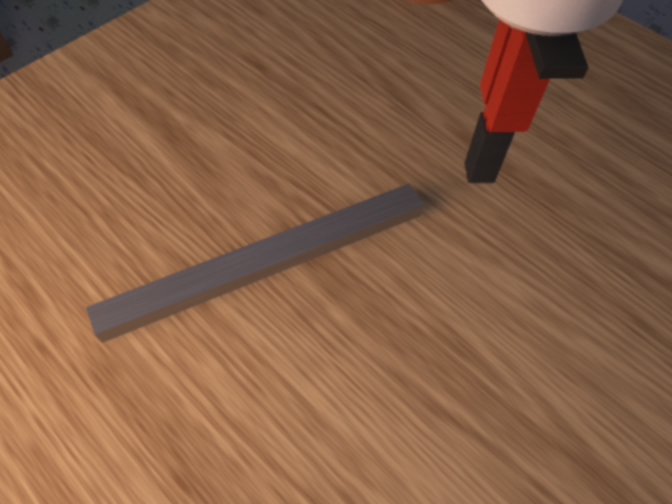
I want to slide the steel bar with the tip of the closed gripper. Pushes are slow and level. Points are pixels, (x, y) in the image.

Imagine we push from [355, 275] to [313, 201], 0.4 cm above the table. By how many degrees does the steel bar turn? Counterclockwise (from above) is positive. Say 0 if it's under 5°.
24
